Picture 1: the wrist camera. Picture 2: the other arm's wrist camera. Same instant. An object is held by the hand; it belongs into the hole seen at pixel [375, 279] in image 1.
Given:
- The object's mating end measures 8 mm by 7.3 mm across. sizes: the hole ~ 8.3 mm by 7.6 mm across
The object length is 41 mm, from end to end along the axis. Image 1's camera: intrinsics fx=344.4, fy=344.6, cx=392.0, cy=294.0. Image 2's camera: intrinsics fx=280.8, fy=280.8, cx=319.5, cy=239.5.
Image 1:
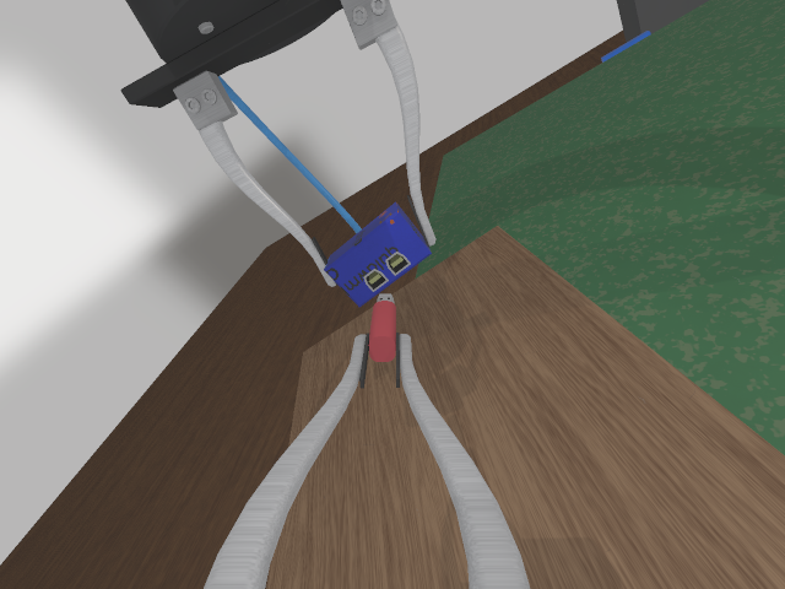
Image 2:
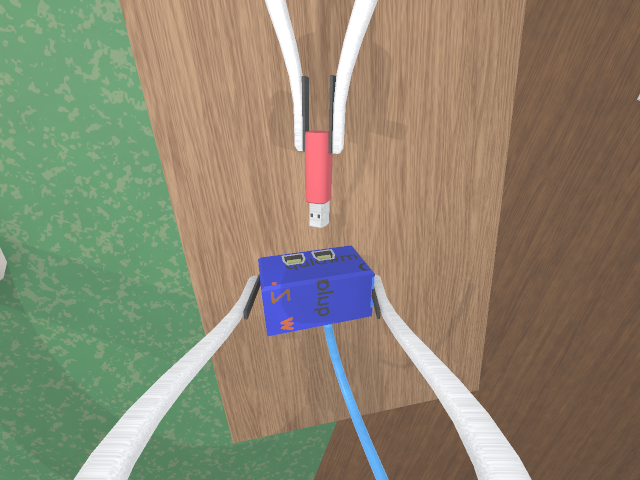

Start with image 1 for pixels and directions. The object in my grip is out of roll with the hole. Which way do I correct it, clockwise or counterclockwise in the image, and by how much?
Counterclockwise, by 37°.
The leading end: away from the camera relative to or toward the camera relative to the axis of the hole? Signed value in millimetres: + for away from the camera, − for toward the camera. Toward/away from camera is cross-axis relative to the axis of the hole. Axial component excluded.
5.4
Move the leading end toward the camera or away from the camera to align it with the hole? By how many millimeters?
5.4 mm toward
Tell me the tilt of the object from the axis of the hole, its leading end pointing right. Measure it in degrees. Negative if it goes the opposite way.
2
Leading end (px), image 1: (385, 300)
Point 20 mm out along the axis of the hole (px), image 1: (374, 296)
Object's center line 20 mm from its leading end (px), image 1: (384, 321)
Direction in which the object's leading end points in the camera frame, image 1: [0.01, -0.43, 0.90]
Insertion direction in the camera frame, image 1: [-0.03, -0.42, 0.91]
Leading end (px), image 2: (318, 224)
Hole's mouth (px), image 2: (323, 255)
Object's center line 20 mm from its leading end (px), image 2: (318, 182)
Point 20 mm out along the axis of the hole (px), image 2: (323, 214)
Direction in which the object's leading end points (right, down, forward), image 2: [-0.01, 0.90, 0.43]
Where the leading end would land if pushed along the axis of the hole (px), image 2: (318, 248)
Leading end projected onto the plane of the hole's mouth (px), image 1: (385, 289)
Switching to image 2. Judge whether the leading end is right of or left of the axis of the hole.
Left
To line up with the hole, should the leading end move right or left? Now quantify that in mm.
2.3 mm right
